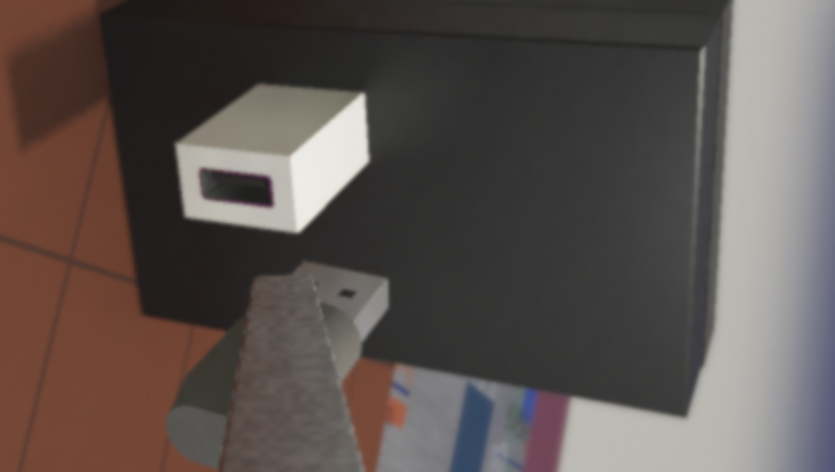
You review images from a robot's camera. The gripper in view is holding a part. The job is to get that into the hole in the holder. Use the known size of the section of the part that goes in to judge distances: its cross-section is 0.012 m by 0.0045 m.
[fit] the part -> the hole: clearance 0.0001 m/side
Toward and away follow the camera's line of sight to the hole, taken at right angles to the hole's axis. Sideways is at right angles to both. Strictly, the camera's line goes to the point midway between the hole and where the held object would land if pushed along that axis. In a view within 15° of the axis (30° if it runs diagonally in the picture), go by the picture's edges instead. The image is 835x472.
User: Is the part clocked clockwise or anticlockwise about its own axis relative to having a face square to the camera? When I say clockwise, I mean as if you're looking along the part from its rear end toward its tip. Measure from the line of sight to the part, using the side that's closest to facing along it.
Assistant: anticlockwise

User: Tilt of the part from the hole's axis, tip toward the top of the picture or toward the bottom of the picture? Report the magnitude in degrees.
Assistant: 0.0°

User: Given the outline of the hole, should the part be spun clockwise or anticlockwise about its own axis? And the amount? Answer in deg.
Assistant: 3.3° anticlockwise

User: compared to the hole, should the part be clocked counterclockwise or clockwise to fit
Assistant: counterclockwise

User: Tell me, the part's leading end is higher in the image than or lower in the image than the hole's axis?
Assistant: lower

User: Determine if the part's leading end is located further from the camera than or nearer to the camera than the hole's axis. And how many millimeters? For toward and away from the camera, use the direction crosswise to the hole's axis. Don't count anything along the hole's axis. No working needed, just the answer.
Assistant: 19 mm nearer

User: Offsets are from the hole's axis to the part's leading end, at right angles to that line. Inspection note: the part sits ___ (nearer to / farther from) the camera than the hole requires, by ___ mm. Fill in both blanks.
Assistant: Nearer to, 19 mm

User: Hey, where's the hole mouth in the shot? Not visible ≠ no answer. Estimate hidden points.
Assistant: (236, 187)

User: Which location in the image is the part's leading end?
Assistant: (346, 283)

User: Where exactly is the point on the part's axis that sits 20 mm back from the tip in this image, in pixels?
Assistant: (278, 363)

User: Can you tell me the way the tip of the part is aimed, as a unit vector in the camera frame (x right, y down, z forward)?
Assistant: [0.45, -0.37, 0.81]

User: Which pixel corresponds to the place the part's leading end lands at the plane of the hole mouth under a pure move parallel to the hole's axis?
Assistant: (405, 213)

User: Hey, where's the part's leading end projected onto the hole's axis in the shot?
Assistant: (162, 250)

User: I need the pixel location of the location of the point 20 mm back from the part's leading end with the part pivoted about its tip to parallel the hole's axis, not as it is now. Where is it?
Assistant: (278, 363)

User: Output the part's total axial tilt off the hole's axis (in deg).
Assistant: 0.0
